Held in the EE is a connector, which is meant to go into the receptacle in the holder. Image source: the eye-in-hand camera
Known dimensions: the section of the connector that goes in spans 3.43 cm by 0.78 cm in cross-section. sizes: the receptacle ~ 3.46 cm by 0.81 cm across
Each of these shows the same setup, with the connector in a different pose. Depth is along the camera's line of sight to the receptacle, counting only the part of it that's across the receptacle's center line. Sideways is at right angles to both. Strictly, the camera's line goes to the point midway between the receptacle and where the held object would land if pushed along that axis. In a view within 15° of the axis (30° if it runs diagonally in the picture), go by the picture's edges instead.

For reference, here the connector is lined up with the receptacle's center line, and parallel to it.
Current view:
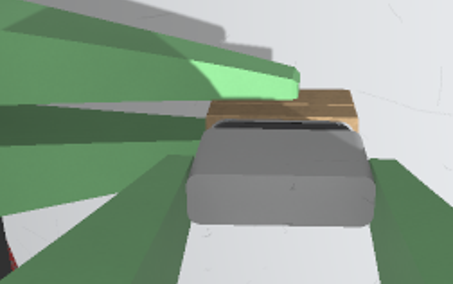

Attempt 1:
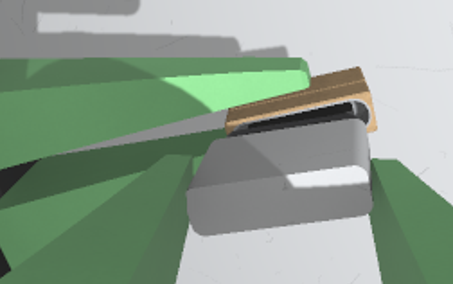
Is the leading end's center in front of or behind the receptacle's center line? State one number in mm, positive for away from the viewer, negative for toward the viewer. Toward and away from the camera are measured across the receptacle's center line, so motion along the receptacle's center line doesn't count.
0.6
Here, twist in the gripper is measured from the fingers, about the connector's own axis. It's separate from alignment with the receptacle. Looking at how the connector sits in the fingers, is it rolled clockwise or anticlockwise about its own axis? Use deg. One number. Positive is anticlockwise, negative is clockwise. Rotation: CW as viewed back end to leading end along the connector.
13
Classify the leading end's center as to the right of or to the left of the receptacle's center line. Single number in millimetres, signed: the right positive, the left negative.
-2.2
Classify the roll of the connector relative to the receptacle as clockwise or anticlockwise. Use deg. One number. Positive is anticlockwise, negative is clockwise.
-2
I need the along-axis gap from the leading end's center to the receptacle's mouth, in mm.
4.1

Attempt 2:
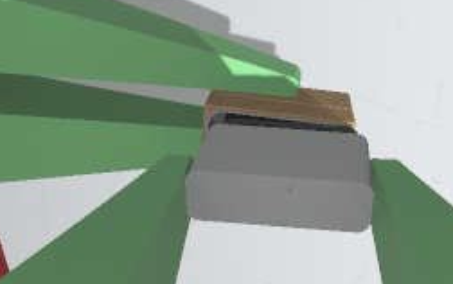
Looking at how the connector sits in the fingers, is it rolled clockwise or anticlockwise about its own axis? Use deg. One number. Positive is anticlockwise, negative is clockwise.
-2
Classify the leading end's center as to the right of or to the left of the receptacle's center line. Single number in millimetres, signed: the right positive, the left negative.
3.0
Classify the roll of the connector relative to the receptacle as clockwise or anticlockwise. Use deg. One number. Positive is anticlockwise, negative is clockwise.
4
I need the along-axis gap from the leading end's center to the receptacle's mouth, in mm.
1.0

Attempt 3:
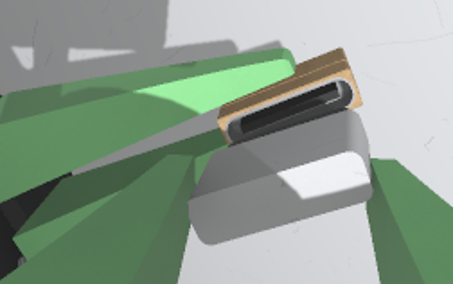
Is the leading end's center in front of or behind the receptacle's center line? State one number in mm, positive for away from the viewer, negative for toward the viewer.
2.6
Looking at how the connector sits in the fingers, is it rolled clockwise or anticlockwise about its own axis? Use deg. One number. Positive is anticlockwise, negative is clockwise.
21
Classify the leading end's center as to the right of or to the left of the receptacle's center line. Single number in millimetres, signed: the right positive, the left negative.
0.4
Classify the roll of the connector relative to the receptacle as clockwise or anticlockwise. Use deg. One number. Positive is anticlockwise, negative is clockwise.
-2
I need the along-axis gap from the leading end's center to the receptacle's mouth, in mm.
11.6

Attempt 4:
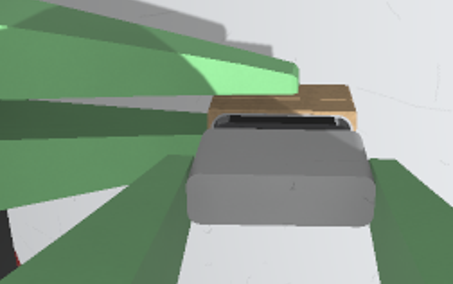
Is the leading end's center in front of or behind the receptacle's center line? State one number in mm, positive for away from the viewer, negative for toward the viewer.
0.1
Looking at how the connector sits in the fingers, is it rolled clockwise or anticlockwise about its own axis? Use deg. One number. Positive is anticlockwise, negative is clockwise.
0
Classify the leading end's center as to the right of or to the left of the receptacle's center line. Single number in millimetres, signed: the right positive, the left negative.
0.0
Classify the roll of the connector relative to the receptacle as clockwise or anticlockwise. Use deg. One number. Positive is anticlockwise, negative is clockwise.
0
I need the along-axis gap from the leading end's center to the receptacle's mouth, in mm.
4.2

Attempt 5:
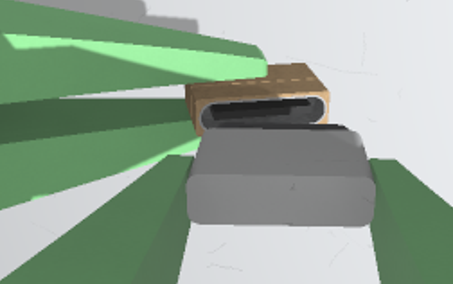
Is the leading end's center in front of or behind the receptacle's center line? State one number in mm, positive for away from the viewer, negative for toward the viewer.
-2.0
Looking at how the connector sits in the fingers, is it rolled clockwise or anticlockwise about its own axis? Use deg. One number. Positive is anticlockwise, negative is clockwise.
0
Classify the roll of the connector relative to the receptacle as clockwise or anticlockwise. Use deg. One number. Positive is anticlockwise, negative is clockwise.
1
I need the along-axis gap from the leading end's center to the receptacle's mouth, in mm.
18.8

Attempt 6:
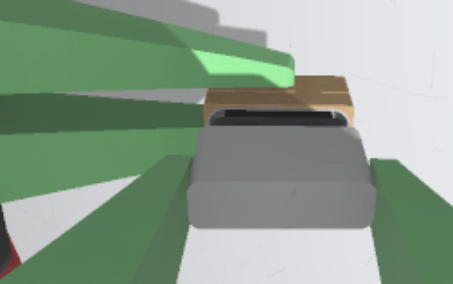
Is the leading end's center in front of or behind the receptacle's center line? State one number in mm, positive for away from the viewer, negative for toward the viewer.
-0.1
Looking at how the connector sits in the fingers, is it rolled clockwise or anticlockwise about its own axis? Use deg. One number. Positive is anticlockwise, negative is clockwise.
0
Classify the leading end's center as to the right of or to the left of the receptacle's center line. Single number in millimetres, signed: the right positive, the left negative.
0.0
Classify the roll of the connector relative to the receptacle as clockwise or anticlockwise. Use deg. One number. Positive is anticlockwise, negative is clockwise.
0
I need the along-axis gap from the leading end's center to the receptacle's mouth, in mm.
3.8

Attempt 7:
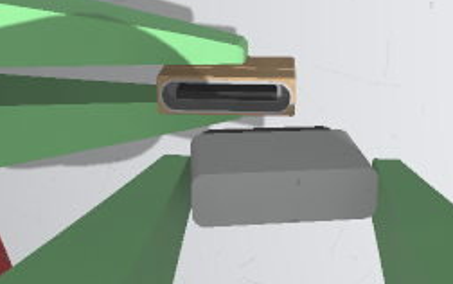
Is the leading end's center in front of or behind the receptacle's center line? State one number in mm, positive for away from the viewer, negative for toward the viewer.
3.4
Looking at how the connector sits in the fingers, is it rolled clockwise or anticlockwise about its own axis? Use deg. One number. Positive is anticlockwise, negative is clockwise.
0
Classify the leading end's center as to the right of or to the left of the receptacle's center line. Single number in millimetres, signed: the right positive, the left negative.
12.4
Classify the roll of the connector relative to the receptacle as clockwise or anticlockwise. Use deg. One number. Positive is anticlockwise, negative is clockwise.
0
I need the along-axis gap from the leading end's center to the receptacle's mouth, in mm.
18.8
